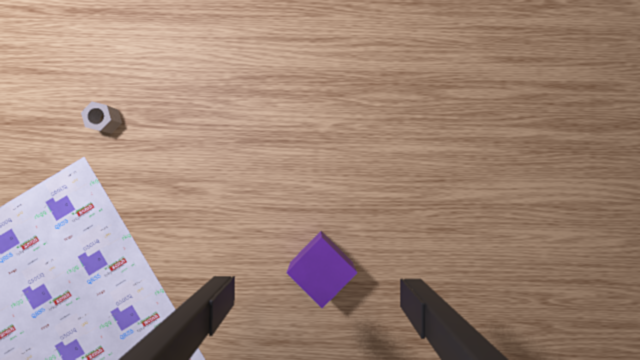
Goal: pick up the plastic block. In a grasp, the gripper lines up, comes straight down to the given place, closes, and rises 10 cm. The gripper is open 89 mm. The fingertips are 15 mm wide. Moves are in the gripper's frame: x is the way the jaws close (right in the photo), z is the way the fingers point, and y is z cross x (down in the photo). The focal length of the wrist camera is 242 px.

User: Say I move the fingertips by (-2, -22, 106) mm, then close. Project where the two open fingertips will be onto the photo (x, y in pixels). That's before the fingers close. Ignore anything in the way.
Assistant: (271, 220) and (361, 221)

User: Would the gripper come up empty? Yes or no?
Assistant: Yes

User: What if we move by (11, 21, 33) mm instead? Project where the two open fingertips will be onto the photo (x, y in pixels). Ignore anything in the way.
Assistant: (267, 300) and (399, 302)

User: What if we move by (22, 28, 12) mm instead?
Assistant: (278, 330) and (430, 332)
